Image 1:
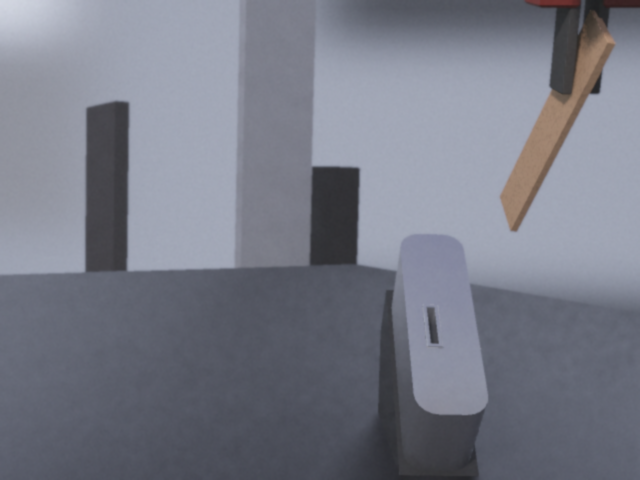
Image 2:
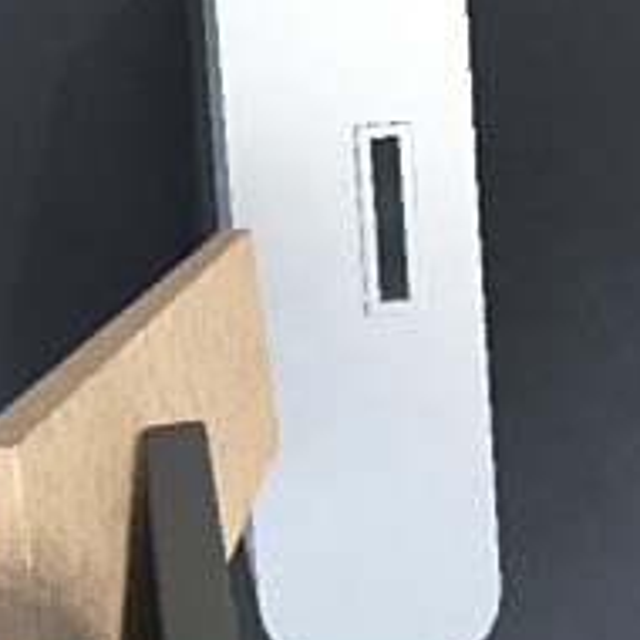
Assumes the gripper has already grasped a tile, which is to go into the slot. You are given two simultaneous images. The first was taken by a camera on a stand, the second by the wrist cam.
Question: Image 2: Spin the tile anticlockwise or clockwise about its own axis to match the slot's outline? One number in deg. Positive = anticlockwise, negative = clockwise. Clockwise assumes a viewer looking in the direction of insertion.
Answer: -4

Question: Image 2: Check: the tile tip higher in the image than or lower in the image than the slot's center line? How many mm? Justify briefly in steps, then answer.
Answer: Tip at x=250, y=337, slot at x=390, y=219
Gap along the axis ≈ 64.5 mm
Pushed straight in, it lands at x=219, y=261
Its miss has a component of 43.4 px toward the bottom of the picture
Scale that way ≈ 7.87 px/mm
Offset = 43.4 / 7.87 = 5.5 mm
Final answer: lower, 5.5 mm

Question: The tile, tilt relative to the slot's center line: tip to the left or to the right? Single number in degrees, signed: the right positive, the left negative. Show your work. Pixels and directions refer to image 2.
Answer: Tip at x=250, y=337
50 mm back along its center line: x=156, y=473
If it were straight, that would be at x=301, y=457
The difference has a component of 143.6 px to the left
At about 16.08 px/mm, that's 143.6 / 16.08 = 8.9 mm
Its back end leans asin(8.9 / 50) = 10° that way, so its tip points to the right
Final answer: 10

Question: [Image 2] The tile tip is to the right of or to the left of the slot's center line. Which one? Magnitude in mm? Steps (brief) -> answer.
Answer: Tip at x=250, y=337, slot at x=390, y=219
Gap along the axis ≈ 64.5 mm
Pushed straight in, it lands at x=219, y=261
Its miss has a component of 170.3 px to the left
Scale that way ≈ 7.94 px/mm
Offset = 170.3 / 7.94 = 21.4 mm
Final answer: left, 21.4 mm

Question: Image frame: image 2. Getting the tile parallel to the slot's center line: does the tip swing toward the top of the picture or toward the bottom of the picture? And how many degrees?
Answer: down, 1 deg
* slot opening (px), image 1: x=432, y=324
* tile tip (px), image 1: x=507, y=214
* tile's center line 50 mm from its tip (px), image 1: x=559, y=113
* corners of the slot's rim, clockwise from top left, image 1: x=426, y=306, x=434, y=307, x=439, y=343, x=430, y=343
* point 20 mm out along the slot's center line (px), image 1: x=438, y=295
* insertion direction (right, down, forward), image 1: [-0.04, 0.70, 0.71]
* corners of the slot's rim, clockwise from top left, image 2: x=370, y=138, x=399, y=136, x=409, y=299, x=380, y=301
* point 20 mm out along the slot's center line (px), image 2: x=414, y=233
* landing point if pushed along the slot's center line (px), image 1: x=480, y=319

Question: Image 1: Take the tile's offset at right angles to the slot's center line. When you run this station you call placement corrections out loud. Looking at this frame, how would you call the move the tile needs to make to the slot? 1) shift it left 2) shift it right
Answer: 1
